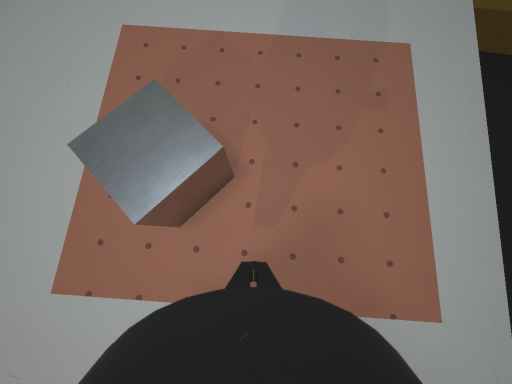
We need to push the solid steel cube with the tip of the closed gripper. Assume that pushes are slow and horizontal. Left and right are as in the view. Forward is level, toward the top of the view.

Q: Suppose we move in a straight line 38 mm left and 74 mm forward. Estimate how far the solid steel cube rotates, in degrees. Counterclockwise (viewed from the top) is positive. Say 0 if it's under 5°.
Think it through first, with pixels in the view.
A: The push goes from (253, 264) to (205, 164).
In the view, it goes mostly up.
The center of mass is at (169, 164). Projected to the push's height, it's at (175, 169).
The push's line passes right of the center of mass.
Pushing up, right of the center of mass, turns it counterclockwise.
Answer: 13
